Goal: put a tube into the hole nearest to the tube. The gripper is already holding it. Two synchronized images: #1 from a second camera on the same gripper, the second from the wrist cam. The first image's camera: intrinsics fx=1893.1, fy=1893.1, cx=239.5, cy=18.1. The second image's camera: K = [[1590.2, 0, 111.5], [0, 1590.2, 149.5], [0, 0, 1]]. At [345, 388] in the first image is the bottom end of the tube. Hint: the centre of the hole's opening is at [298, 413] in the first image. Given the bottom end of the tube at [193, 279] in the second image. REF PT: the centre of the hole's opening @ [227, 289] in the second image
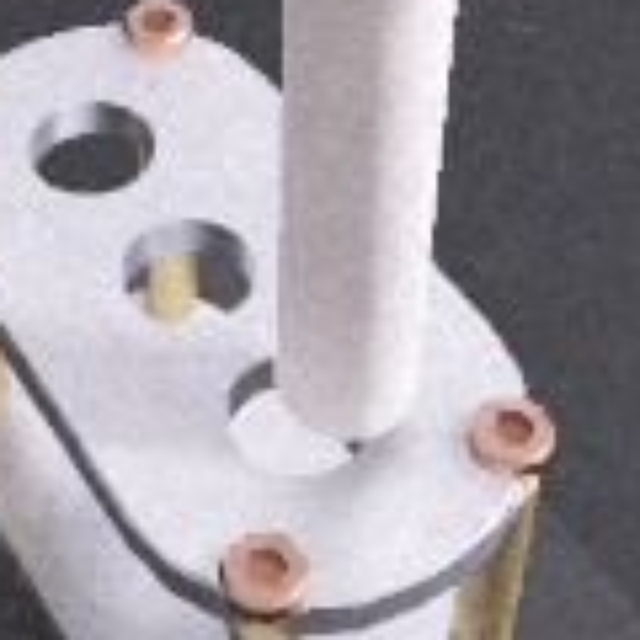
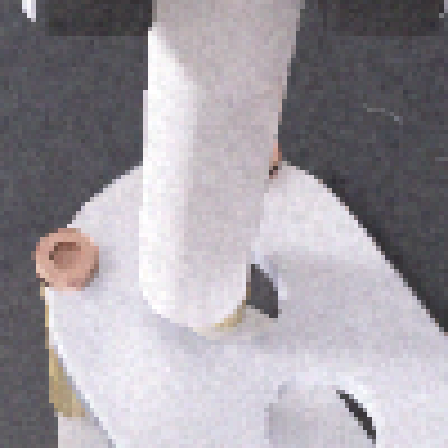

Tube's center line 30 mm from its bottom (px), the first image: [363, 95]
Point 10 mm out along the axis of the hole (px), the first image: [300, 328]
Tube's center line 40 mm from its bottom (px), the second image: [218, 56]
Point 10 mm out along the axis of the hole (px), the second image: [235, 244]
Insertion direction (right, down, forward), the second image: [0.00, 0.48, 0.88]
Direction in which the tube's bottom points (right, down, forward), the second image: [0.00, 0.47, 0.88]
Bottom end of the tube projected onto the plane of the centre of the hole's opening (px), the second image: [192, 291]
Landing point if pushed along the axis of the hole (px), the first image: [343, 410]
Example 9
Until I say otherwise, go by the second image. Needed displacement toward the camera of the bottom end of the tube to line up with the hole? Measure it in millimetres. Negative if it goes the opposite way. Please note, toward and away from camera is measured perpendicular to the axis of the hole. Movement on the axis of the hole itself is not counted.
-1
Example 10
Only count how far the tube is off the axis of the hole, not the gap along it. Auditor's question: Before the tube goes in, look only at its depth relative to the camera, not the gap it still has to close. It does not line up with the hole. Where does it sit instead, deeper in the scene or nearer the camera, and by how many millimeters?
Nearer the camera, 1 mm
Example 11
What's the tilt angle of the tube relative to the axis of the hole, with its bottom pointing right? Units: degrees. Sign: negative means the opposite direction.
0
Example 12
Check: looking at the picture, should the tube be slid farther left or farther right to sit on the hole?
Farther right
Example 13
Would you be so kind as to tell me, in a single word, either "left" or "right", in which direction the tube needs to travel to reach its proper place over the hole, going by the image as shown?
right
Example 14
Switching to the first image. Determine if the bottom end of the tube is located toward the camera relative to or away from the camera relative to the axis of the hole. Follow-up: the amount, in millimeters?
0 mm
